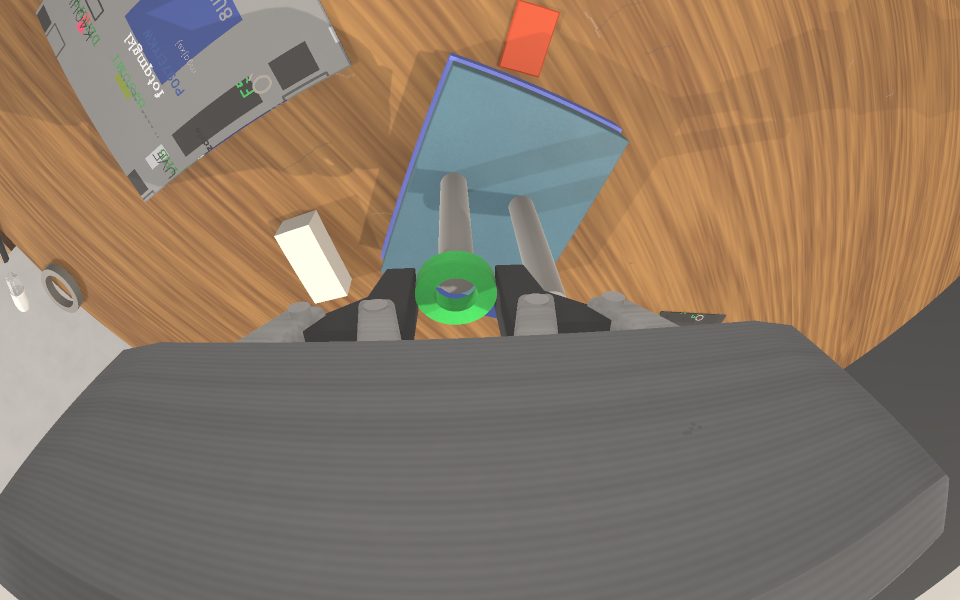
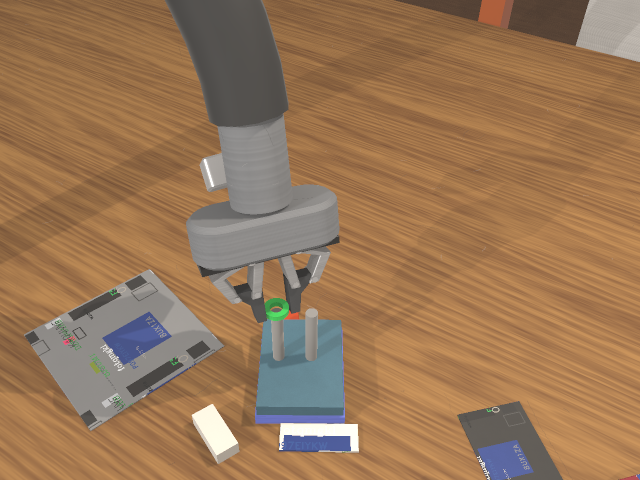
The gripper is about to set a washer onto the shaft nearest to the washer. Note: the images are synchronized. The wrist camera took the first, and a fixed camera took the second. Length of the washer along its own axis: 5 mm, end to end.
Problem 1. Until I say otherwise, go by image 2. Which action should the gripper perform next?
It's lined up and straight, so push it straight on.
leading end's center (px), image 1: (455, 282)
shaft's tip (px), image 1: (456, 279)
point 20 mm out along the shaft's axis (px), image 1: (459, 339)
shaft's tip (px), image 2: (276, 312)
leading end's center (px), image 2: (276, 311)
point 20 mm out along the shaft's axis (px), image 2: (276, 294)
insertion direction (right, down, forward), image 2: [-0.02, 0.74, 0.67]
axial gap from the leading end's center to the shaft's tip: 1.2 mm
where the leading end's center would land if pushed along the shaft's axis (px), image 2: (276, 312)
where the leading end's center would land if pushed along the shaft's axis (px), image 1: (455, 279)

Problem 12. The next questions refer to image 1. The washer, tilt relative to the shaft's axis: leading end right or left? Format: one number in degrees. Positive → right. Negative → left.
0.0
